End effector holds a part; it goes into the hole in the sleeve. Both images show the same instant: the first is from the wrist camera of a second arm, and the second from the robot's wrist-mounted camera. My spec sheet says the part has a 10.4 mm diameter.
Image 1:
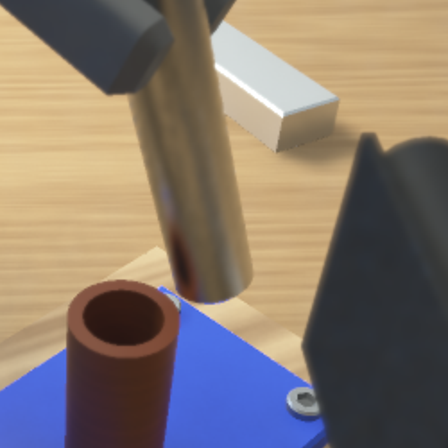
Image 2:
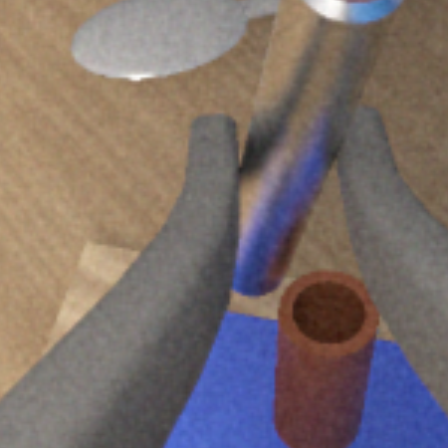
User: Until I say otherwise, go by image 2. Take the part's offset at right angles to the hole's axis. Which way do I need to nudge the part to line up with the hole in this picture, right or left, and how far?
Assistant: Right, 12 mm
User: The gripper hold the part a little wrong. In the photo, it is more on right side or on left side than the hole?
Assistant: Left side
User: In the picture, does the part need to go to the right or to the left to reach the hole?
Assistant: It needs to go to the right.
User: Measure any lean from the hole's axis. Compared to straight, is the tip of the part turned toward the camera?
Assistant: No
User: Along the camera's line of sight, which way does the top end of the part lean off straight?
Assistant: Toward the camera
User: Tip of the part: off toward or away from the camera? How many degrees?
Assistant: Away, 15°
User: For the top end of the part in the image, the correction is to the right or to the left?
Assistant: left
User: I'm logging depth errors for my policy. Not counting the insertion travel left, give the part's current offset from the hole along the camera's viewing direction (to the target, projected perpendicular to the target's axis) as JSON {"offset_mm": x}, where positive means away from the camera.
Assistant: {"offset_mm": 6}
